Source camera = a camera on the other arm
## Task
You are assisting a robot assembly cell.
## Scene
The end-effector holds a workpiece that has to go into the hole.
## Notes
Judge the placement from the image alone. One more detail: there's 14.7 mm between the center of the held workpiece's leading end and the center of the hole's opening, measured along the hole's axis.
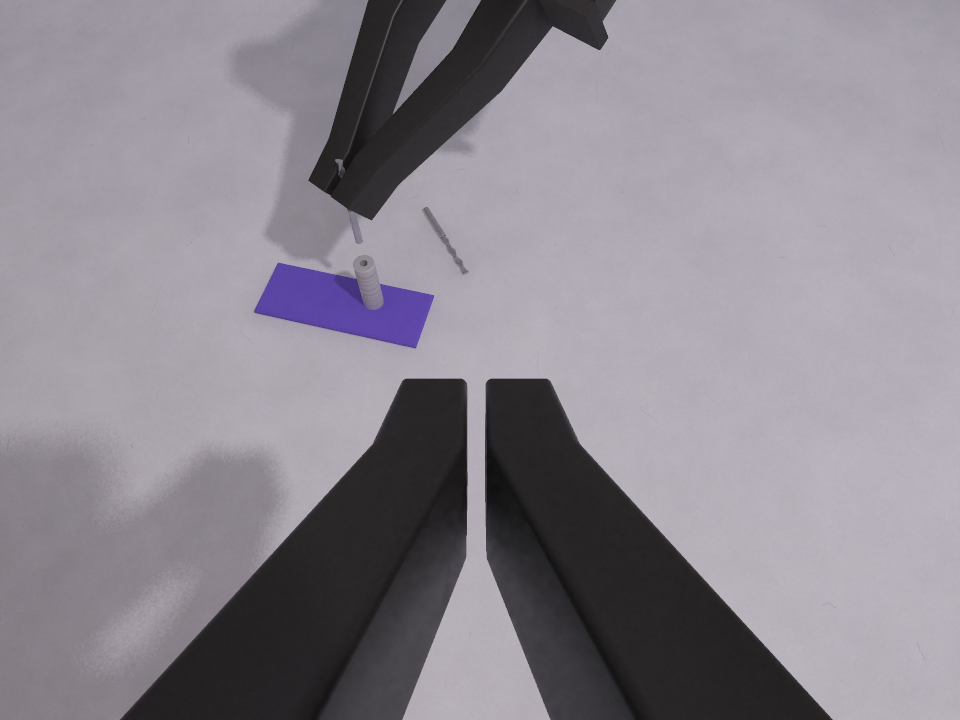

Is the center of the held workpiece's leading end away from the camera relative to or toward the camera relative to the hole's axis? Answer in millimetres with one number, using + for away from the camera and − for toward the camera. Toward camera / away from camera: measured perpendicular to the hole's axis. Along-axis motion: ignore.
0.4
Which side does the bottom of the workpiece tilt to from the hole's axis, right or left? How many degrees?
0°
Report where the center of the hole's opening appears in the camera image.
[363, 263]
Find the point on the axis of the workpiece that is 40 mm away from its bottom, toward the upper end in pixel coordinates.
[342, 176]
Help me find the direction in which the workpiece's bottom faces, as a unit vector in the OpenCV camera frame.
[0.02, 0.49, 0.87]
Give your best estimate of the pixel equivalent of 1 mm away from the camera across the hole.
1.7
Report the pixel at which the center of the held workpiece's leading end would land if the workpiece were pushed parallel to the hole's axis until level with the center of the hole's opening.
[364, 262]
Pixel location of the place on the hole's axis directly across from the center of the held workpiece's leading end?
[358, 242]
